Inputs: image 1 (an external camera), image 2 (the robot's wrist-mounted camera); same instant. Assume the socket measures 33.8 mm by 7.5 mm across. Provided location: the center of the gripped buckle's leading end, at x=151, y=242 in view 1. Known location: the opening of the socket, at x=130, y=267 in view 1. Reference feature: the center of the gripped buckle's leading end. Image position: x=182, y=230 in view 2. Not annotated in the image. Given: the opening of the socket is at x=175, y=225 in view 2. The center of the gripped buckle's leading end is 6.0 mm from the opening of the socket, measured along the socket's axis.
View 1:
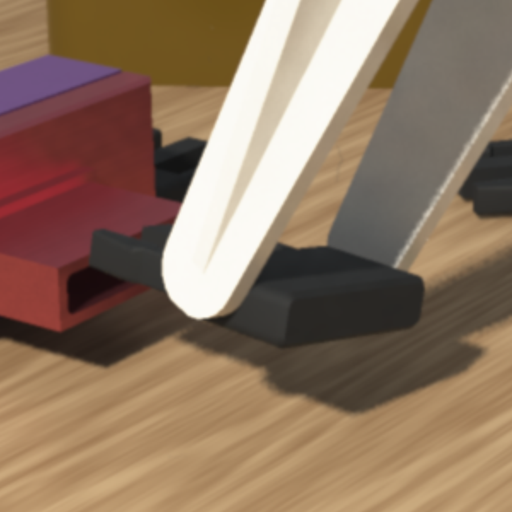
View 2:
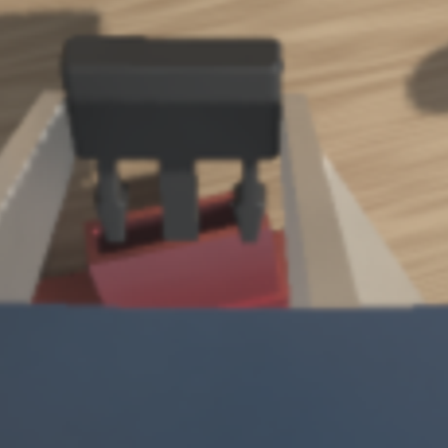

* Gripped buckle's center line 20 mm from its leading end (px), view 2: x=178, y=162
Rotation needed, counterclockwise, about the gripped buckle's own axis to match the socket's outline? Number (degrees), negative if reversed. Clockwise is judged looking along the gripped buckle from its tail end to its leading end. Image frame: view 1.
+12
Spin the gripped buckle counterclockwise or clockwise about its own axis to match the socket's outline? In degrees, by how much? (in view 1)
12° counterclockwise
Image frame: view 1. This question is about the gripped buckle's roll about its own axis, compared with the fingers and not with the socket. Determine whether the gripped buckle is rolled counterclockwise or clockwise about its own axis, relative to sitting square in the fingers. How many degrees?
0°
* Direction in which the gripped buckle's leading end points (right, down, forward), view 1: [-0.77, -0.24, 0.59]
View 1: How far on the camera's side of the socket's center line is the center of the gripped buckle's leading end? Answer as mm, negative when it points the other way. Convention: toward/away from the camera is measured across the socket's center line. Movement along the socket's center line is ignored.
+3.9
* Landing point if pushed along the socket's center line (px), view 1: x=124, y=235
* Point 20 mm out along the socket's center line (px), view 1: x=220, y=290
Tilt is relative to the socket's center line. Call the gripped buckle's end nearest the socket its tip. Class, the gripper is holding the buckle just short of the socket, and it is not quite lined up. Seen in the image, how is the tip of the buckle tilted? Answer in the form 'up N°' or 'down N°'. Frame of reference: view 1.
up 4°
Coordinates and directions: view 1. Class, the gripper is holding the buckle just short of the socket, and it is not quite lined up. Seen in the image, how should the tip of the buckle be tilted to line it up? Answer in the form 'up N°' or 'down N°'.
down 4°
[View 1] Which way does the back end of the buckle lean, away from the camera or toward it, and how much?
Toward the camera, 5 degrees.
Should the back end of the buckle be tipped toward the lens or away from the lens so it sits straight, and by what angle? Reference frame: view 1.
Away from the lens, 5°
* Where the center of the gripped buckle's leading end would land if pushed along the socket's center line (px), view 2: x=186, y=248
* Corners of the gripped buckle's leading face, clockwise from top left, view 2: x=109, y=217, x=257, y=218, x=257, y=243, x=106, y=241
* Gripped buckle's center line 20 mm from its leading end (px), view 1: x=235, y=270
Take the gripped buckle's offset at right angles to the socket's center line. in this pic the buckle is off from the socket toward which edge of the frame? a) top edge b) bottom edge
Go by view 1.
a
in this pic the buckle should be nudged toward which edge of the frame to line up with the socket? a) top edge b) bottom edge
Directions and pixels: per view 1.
b
